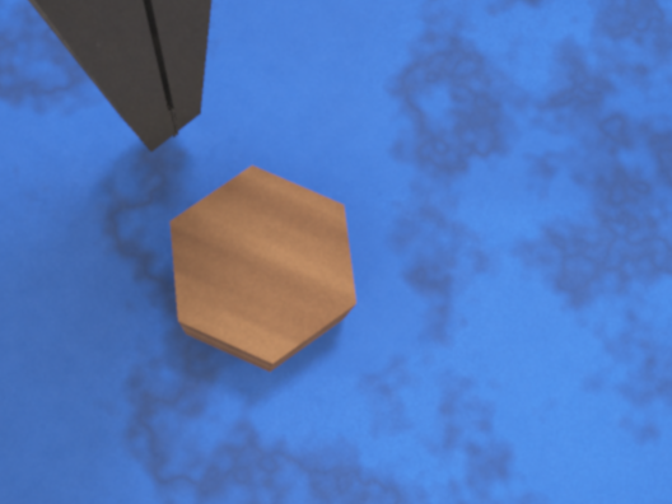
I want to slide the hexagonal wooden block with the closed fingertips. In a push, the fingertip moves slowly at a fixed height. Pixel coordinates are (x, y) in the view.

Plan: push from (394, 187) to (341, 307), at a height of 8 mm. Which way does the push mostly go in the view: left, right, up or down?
down

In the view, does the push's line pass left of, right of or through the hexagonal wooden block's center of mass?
Right of it

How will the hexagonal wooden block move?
It slides, and turns clockwise by about 35° (seen from above).
